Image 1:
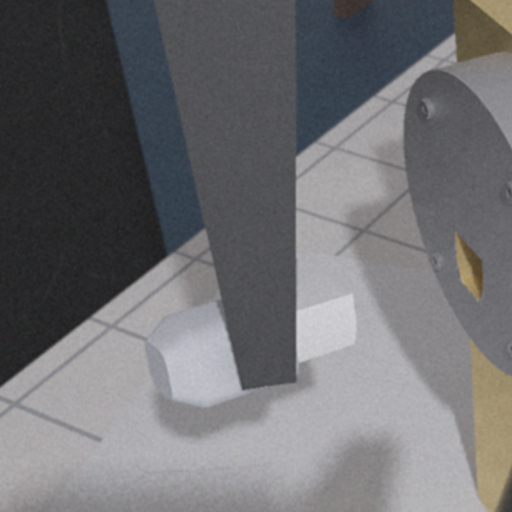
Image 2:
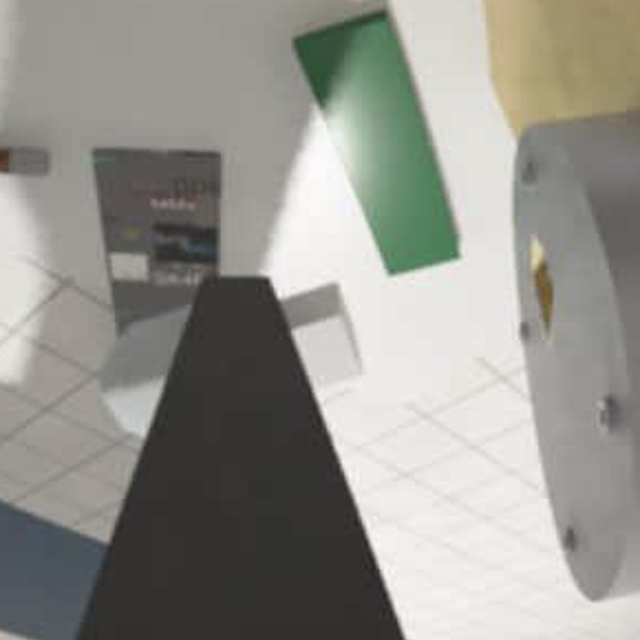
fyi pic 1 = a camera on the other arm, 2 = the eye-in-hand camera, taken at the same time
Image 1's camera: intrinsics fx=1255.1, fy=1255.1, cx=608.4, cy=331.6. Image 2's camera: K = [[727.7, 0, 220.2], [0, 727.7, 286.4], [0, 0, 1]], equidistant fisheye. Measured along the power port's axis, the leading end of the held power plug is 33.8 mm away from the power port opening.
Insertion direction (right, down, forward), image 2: [0.96, -0.15, -0.24]
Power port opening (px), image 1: (469, 268)
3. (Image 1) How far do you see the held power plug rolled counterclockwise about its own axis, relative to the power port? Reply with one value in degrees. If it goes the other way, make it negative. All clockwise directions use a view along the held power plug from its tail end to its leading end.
14.4
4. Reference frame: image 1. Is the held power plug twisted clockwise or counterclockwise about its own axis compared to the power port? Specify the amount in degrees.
14.4 degrees counterclockwise
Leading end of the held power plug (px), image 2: (349, 322)
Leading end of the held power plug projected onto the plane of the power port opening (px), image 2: (543, 293)
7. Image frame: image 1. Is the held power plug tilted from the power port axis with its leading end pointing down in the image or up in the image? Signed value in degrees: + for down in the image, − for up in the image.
1.1
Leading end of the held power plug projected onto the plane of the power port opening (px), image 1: (471, 267)
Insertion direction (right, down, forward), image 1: [0.84, -0.33, 0.43]
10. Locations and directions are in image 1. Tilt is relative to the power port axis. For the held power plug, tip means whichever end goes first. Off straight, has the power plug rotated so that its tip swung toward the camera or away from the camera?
Away from the camera
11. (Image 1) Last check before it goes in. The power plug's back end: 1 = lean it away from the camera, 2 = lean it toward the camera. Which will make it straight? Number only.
1
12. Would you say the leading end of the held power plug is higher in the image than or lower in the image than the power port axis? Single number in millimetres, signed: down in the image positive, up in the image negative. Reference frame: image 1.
0
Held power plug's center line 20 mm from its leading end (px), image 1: (263, 336)
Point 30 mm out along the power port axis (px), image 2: (370, 311)
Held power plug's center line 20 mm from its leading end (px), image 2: (240, 356)
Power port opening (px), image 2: (542, 285)
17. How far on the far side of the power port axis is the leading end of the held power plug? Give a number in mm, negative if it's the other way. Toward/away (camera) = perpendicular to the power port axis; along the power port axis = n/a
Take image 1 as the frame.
-1
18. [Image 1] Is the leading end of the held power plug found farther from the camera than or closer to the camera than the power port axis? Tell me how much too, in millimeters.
1 mm closer
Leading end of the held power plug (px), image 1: (342, 311)
